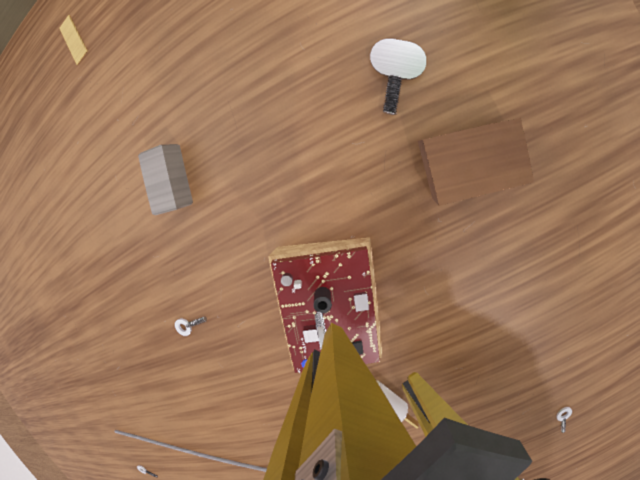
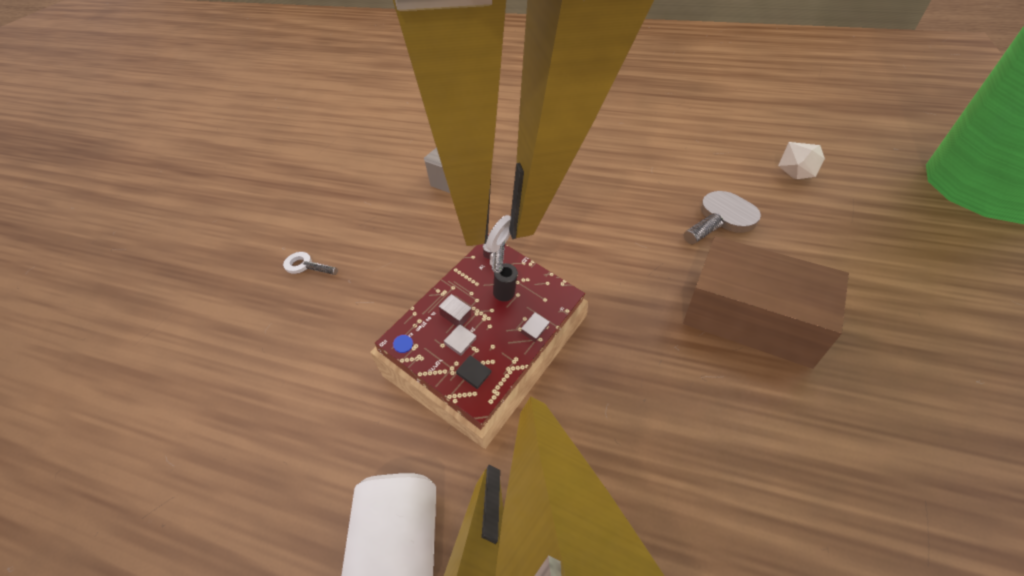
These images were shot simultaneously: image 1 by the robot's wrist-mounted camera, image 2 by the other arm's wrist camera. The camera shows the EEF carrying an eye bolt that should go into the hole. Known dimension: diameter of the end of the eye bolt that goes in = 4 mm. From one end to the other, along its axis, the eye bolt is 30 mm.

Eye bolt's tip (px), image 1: (318,314)
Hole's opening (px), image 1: (322,305)
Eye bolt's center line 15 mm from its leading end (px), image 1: (321,331)
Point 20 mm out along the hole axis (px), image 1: (322,324)
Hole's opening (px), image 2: (506,272)
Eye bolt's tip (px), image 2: (497,268)
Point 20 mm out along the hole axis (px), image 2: (509,238)
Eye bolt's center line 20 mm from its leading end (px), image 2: (499,239)
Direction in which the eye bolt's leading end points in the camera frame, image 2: [-0.07, 0.47, 0.88]
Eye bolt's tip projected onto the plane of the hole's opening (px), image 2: (496,274)
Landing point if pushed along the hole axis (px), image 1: (318,311)
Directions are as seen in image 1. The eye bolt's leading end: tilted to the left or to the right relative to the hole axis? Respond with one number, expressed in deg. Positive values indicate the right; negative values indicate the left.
-5
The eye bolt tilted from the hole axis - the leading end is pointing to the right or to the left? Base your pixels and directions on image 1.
Left
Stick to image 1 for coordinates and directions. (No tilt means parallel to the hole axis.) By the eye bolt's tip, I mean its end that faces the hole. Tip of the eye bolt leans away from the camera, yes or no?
No
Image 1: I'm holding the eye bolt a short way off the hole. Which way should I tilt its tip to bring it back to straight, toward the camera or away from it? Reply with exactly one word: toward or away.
away
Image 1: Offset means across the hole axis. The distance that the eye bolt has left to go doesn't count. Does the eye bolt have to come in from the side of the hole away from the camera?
Yes
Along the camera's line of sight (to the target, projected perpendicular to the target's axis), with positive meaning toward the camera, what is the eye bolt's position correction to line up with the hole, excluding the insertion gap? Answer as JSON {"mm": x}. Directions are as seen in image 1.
{"mm": 3.5}
